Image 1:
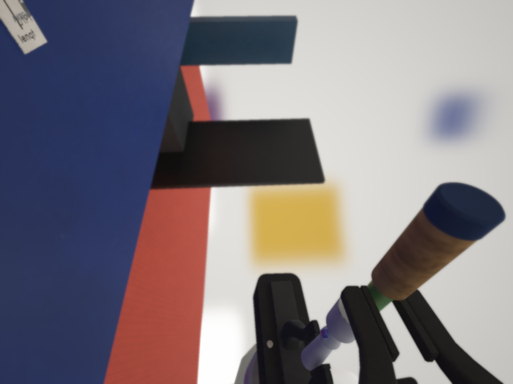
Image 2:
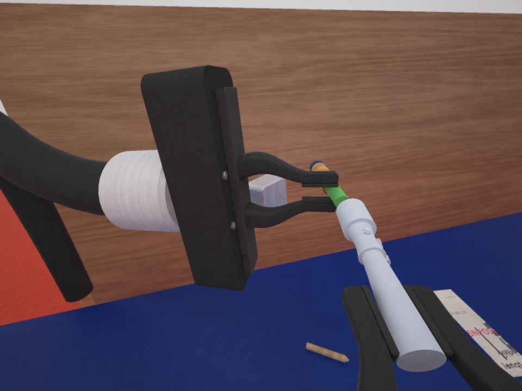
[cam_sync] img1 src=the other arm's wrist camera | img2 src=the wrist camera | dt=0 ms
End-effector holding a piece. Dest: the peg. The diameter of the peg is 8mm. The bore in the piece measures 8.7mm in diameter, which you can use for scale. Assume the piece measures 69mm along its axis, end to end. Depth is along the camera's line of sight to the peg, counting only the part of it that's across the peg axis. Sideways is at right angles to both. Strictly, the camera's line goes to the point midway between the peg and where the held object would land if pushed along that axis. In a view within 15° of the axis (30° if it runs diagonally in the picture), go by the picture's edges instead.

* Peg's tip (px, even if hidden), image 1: (364, 307)
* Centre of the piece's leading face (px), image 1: (355, 309)
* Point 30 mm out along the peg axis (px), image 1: (342, 330)
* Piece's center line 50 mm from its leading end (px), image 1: (319, 348)
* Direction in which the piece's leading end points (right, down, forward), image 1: [0.12, -0.77, -0.63]
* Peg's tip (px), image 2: (342, 202)
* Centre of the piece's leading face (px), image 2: (350, 209)
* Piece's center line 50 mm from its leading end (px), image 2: (390, 297)
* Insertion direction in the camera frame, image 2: [0.00, -0.42, 0.91]
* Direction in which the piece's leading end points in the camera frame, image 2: [0.07, -0.51, 0.86]
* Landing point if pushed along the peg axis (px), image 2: (345, 203)
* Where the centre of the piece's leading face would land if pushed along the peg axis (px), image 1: (361, 303)
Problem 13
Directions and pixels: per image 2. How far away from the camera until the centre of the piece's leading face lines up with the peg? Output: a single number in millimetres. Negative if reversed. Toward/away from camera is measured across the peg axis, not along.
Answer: -1.3
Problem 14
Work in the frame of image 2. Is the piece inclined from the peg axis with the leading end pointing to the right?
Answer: Yes
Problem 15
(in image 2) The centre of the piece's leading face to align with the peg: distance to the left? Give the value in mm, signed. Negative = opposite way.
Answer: +1.1
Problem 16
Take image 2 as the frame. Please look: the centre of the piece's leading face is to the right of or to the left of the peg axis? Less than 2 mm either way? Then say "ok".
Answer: ok
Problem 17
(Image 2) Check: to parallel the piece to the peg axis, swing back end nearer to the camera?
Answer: Yes
